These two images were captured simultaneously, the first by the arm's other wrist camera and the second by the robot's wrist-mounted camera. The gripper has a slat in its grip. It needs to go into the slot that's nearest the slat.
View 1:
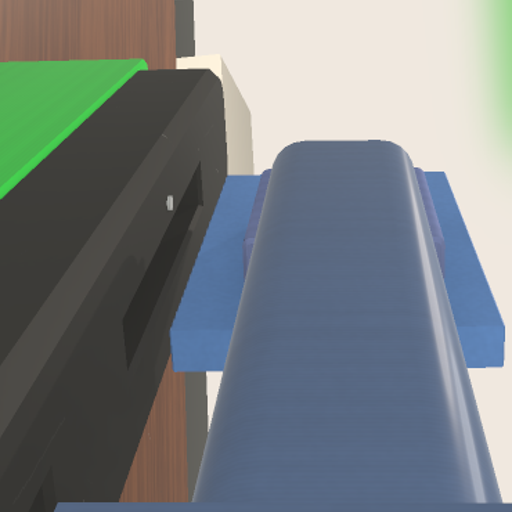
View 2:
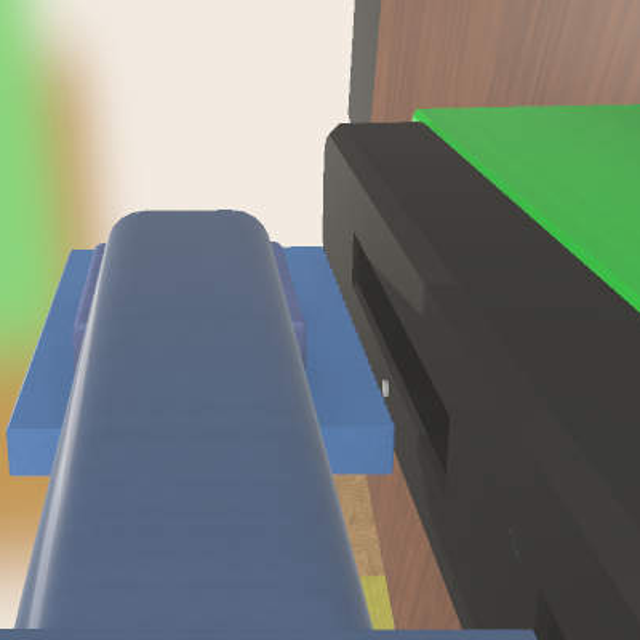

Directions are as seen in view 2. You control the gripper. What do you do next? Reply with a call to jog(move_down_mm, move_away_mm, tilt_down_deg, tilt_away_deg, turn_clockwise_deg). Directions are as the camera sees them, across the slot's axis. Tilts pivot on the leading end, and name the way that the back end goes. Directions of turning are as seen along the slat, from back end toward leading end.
jog(-0.1, 0.8, 0, 0, 0)
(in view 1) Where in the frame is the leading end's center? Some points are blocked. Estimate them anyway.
(205, 253)
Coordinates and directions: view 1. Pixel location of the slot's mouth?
(172, 250)
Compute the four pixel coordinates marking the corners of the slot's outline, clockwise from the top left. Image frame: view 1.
(199, 165), (202, 204), (130, 379), (124, 322)
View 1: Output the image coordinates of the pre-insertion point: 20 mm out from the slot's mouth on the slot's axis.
(317, 247)
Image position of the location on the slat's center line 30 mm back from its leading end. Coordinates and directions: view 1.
(424, 249)
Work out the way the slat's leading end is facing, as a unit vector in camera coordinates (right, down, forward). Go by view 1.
[-1.00, 0.02, 0.02]
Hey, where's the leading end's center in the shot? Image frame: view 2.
(351, 336)
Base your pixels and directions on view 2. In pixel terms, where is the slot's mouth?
(389, 334)
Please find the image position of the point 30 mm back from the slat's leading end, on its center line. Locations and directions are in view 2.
(96, 339)
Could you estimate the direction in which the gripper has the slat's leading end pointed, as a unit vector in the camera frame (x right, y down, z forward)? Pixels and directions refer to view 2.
[1.00, -0.02, -0.03]
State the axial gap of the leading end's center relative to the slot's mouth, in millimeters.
5 mm
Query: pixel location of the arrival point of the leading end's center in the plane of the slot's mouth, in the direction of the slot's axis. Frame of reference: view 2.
(390, 336)
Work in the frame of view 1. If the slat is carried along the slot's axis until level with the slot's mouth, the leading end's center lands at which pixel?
(171, 254)
